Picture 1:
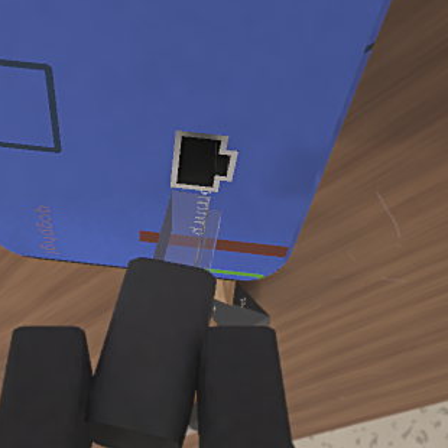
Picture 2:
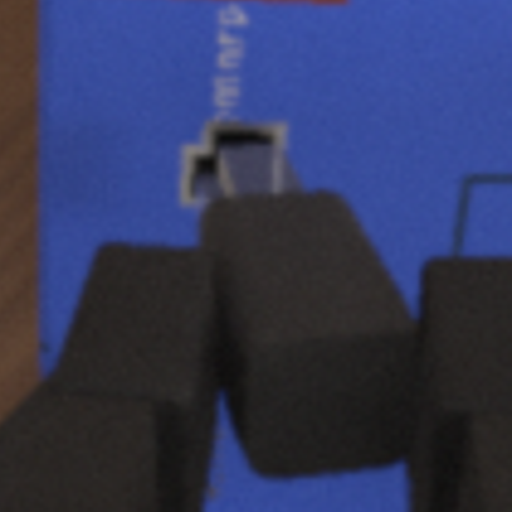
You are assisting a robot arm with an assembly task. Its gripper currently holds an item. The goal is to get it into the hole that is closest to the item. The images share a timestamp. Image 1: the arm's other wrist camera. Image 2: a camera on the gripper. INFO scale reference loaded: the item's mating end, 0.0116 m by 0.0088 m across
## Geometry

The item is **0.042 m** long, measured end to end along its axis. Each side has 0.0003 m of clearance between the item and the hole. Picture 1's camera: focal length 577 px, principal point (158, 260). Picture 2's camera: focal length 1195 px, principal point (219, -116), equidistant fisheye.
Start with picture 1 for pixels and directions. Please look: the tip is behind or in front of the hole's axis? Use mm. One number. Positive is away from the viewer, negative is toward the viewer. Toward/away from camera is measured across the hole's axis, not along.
3
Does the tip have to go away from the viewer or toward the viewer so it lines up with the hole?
Toward
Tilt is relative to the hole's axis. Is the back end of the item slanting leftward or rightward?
It slants leftward.
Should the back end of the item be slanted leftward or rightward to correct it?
It should be slanted rightward.
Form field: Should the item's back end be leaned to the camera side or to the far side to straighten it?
The back end should be leaned 4° to the camera side.
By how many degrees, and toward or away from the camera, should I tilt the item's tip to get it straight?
4 degrees, away from the camera.
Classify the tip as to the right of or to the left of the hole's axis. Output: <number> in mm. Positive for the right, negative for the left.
-1
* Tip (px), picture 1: (190, 212)
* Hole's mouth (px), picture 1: (197, 162)
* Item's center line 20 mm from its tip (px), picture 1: (165, 309)
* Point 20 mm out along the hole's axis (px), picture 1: (190, 247)
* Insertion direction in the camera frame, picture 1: [0.10, -0.80, 0.59]
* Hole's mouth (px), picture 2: (241, 178)
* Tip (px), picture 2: (249, 195)
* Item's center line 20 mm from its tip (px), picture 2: (283, 279)
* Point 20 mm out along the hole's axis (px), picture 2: (245, 266)
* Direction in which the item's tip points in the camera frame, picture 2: [-0.13, -0.14, 0.98]
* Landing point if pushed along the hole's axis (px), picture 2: (247, 155)
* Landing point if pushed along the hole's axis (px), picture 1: (193, 173)
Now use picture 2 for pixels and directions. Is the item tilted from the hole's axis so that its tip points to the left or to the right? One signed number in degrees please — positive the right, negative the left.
-7
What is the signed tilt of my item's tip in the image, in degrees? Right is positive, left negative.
-7°
